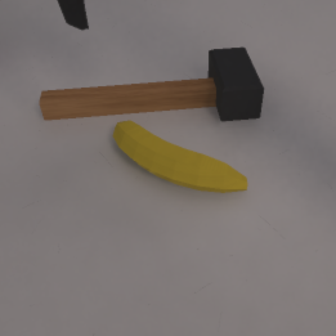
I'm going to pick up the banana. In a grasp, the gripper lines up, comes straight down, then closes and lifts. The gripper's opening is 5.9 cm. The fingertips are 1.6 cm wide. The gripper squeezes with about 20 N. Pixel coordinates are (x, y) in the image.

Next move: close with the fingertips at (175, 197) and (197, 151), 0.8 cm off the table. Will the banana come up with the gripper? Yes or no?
Yes
